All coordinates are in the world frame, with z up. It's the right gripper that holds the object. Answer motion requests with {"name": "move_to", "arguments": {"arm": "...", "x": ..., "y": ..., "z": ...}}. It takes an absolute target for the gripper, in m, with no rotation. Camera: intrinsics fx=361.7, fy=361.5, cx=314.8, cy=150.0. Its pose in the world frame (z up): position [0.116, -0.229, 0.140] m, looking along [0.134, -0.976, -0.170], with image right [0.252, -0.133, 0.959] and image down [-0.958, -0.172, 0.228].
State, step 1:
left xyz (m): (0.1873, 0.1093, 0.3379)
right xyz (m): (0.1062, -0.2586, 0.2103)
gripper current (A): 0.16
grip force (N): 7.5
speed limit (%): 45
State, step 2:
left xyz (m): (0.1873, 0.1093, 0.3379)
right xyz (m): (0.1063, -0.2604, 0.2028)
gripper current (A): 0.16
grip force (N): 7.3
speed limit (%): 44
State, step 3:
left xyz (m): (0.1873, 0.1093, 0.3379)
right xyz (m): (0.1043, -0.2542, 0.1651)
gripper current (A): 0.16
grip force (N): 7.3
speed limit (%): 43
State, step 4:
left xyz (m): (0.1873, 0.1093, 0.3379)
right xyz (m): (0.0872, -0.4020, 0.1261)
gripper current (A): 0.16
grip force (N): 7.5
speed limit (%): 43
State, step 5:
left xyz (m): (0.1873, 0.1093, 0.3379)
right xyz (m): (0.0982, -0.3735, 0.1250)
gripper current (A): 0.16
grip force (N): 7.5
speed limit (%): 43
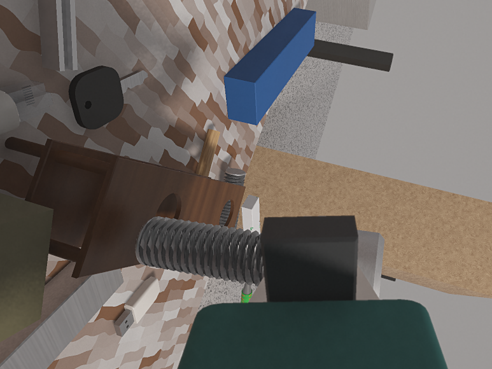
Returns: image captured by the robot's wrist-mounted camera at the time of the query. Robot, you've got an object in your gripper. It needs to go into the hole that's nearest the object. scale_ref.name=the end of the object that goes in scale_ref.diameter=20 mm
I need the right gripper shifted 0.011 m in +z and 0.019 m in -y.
{"name": "move_to", "arguments": {"arm": "right", "x": 0.0982, "y": -0.3925, "z": 0.1360}}
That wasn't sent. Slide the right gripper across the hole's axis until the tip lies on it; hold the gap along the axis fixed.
{"name": "move_to", "arguments": {"arm": "right", "x": 0.1061, "y": -0.3974, "z": 0.1250}}
